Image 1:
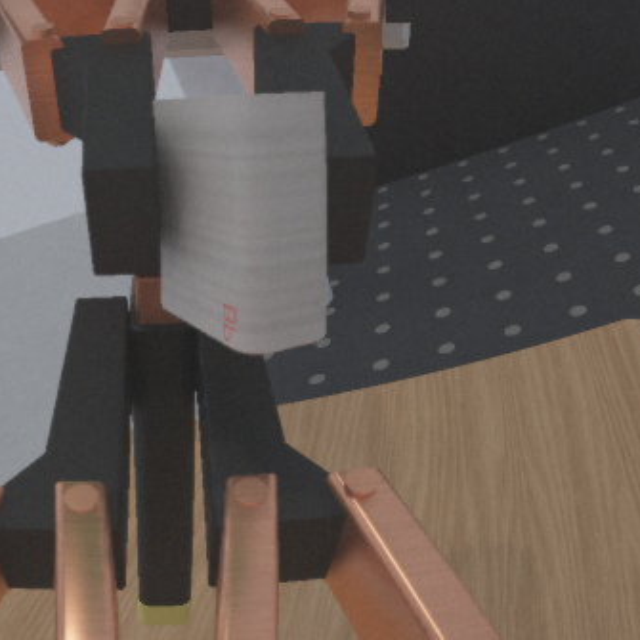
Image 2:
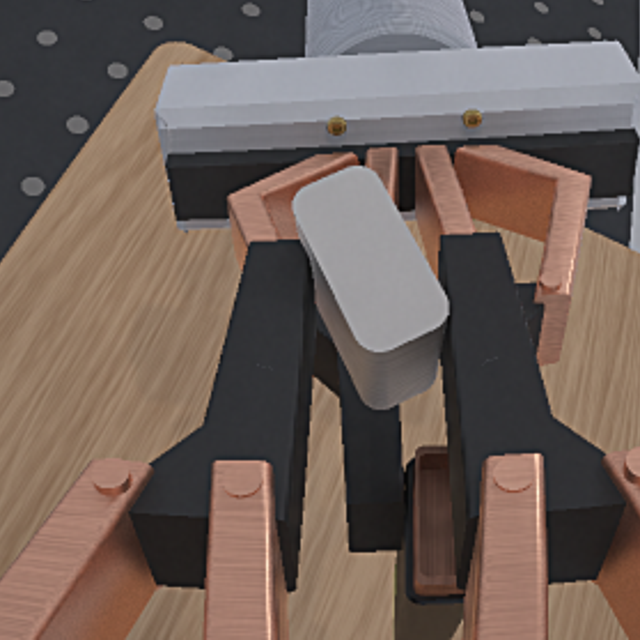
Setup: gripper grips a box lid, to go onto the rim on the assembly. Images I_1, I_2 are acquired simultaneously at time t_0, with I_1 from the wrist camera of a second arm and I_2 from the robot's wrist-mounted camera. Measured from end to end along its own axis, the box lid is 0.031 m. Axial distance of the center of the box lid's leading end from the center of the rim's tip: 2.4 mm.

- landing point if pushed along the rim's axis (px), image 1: (237, 335)

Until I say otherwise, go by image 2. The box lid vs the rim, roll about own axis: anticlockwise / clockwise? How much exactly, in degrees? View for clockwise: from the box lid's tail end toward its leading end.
24 deg anticlockwise

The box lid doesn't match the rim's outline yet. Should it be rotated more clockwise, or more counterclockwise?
It should be rotated more clockwise.
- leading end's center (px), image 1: (237, 320)

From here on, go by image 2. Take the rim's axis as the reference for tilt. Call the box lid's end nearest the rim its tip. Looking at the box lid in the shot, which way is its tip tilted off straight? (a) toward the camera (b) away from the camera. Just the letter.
b

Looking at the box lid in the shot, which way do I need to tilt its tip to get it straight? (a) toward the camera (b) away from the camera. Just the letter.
a
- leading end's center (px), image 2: (372, 329)

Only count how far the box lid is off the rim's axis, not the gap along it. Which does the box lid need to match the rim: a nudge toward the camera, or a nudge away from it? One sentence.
It needs a nudge toward the camera.

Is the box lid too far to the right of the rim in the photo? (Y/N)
N

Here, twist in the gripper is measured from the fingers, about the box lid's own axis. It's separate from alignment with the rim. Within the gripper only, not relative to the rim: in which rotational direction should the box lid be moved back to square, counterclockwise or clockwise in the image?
Clockwise
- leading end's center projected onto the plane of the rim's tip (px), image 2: (372, 336)
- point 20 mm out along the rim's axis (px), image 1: (154, 150)
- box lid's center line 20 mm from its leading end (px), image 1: (235, 179)
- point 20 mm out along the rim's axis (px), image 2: (454, 471)
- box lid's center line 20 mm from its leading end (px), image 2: (369, 285)
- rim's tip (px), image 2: (444, 513)
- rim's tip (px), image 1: (159, 255)

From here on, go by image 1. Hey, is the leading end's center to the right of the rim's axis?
yes
